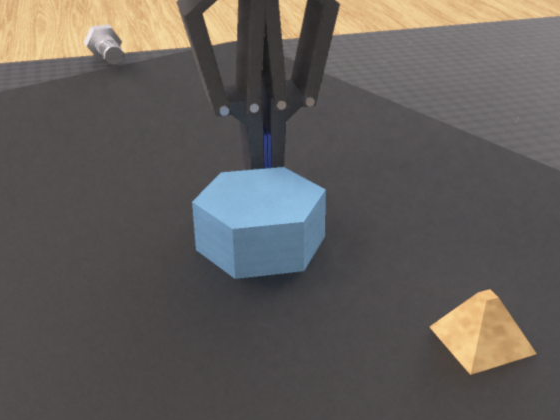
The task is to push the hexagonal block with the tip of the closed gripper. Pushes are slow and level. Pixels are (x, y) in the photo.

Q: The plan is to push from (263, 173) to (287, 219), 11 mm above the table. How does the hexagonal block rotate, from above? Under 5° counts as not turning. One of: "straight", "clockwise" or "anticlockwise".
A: clockwise
